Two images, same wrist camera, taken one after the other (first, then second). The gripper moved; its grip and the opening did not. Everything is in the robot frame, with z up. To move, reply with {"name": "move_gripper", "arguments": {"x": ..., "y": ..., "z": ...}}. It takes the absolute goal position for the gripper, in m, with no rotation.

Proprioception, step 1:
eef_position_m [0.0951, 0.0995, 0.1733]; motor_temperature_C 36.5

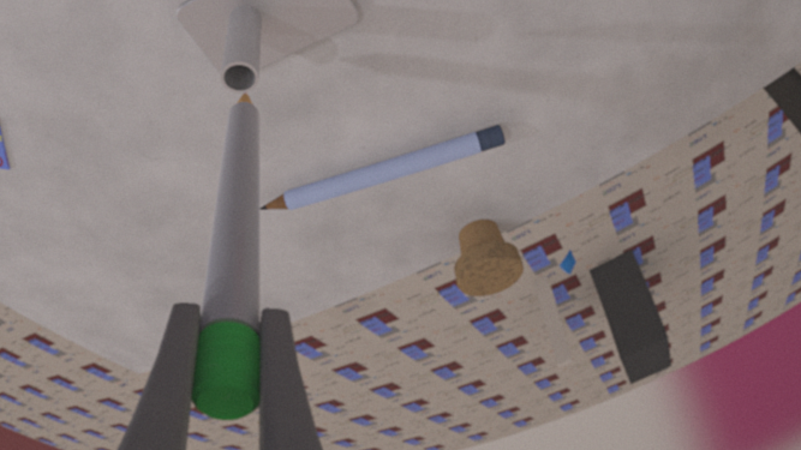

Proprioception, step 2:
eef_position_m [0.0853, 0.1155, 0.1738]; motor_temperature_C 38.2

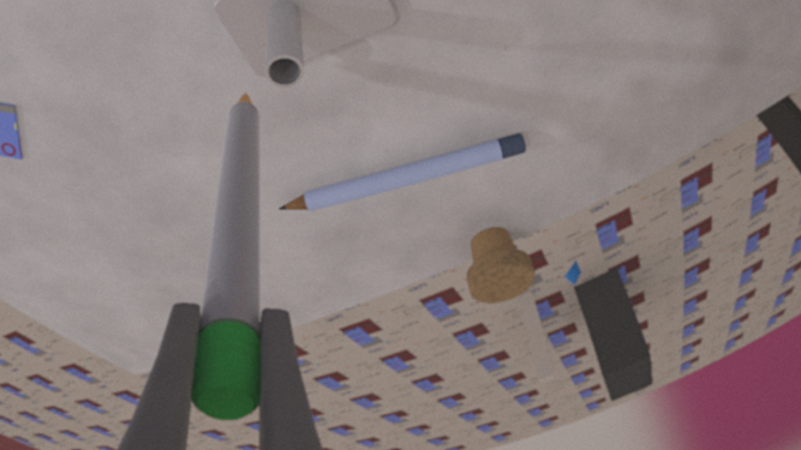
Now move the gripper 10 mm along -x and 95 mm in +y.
{"name": "move_gripper", "arguments": {"x": 0.0753, "y": 0.2105, "z": 0.1738}}
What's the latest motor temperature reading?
38.2 C
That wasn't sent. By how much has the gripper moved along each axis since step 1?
[-0.0098, 0.0160, 0.0005]
